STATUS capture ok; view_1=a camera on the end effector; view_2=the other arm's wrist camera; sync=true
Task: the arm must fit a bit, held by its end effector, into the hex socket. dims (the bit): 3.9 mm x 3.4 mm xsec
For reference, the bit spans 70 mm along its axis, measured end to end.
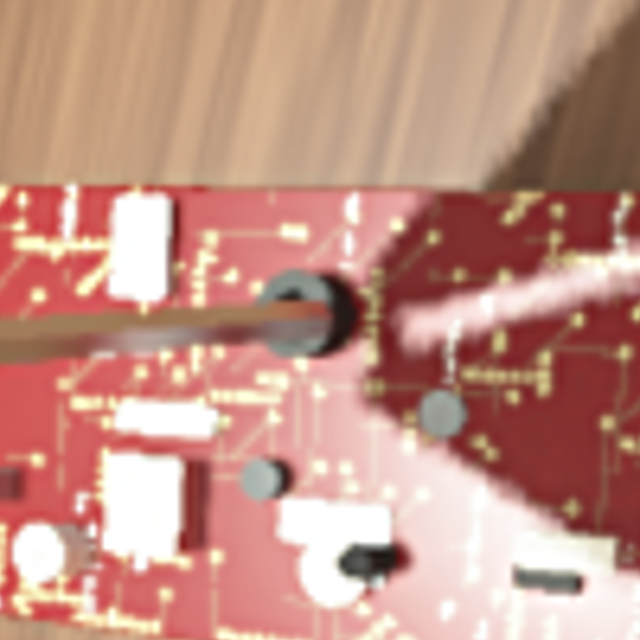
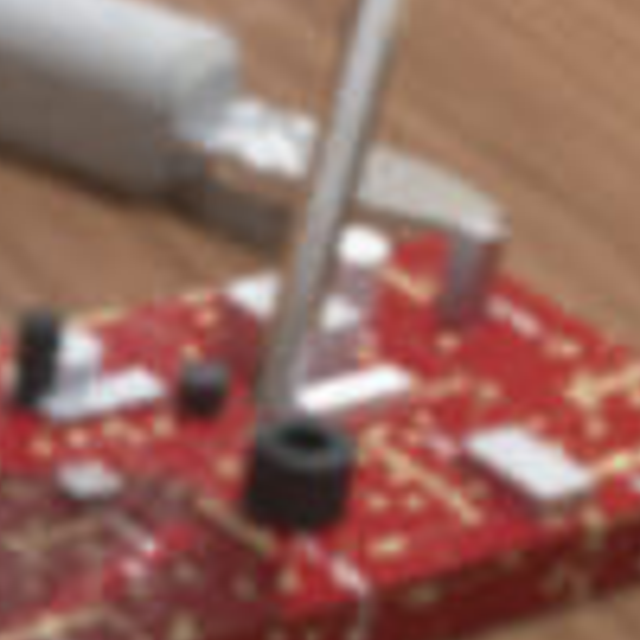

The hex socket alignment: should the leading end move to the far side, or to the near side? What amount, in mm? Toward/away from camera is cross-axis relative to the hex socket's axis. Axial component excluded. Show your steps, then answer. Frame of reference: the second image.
The second image: leading end at (270, 412), hex socket at (305, 439)
The first image: leading end at (316, 319), hex socket at (292, 314)
Let g be the gap along the axis, d the offset away from the second image's camera, and s the offset to the right in the second image
s ≈ -2.9 mm
In the second image it looks 1.5 mm out along the axis: 0.89 g + 0.45 d = 1.5
In the first image it looks 0.3 mm across the axis (down is positive): 0.73 d - 0.68 s = 0.3
Solving: g = 2.8 mm, d = -2.3 mm
Answer: Far side, 2.3 mm

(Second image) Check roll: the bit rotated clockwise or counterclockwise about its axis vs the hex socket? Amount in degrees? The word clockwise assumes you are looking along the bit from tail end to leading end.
Hard to tell from this view: probably between 27° clockwise and 10° counterclockwise. A closer look or another angle would help.

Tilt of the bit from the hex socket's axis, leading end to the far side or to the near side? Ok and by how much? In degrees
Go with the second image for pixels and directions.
Near side, 11°

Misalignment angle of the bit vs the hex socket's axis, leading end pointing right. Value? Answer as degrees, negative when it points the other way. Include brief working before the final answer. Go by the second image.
Leading end at (270, 412)
20 mm back along its center line: (342, 142)
If it were straight, that would be at (318, 154)
The difference has a component of 21.1 px right
At about 14.31 px/mm, that's 21.1 / 14.31 = 1.5 mm
Its tail end leans asin(1.5 / 20) = 4° that way, so its leading end points left
Answer: -4

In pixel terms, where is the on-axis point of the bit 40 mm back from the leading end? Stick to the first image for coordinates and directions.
(11, 341)

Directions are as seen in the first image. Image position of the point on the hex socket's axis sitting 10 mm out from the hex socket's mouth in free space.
(245, 310)

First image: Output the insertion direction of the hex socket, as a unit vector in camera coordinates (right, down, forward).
[0.49, -0.09, 0.87]

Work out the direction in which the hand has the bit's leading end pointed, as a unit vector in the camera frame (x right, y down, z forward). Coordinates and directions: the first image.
[0.64, -0.14, 0.75]

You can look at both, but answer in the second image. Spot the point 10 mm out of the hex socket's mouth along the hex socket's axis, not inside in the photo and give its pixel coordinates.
(329, 316)

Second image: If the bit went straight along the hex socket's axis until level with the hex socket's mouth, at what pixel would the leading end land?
(263, 447)

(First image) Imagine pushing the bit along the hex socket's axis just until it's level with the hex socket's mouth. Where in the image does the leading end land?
(328, 320)
